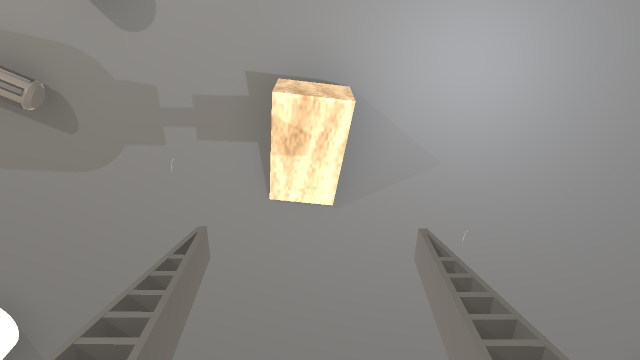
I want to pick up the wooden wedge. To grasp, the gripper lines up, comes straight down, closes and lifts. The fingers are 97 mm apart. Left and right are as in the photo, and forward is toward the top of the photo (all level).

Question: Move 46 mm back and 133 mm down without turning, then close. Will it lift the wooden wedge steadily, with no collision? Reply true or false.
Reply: false

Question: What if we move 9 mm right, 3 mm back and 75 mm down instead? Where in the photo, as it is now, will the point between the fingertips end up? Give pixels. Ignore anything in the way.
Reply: (327, 181)

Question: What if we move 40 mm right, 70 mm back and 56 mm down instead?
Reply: (373, 284)

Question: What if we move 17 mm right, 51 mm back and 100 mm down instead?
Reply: (336, 225)

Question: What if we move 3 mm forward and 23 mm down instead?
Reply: (313, 213)

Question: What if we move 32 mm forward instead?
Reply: (312, 181)

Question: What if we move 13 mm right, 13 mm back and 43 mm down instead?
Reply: (335, 219)

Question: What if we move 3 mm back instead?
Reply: (312, 248)

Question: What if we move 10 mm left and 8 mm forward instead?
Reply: (291, 228)
